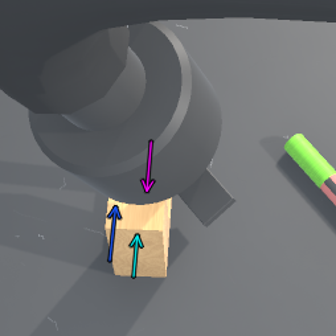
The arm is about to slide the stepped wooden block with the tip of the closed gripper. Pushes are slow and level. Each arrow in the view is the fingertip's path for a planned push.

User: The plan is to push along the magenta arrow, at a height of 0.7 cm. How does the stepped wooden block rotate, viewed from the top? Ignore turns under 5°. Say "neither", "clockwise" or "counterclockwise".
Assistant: neither
